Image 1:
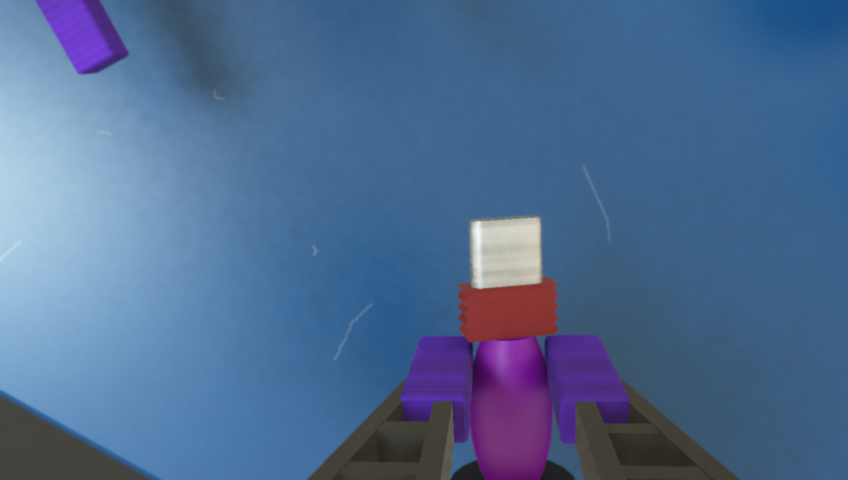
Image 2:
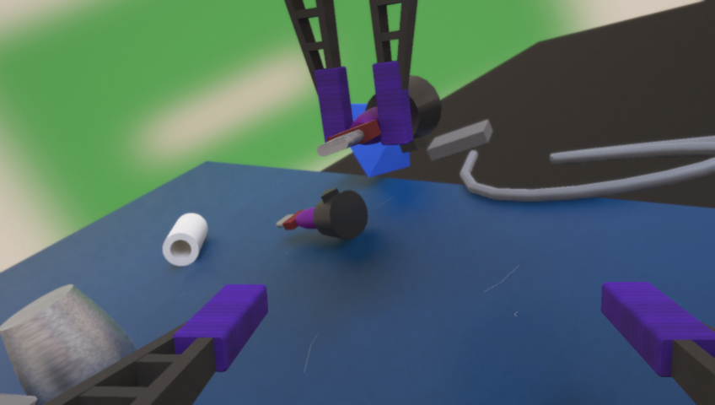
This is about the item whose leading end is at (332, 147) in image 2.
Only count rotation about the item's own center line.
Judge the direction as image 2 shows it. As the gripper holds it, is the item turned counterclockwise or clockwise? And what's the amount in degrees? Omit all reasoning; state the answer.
counterclockwise, 15.3°
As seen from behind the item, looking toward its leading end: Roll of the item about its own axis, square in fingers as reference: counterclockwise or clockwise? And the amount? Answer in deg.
clockwise, 15.3°
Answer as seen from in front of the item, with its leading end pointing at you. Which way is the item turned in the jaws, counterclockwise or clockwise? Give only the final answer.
counterclockwise
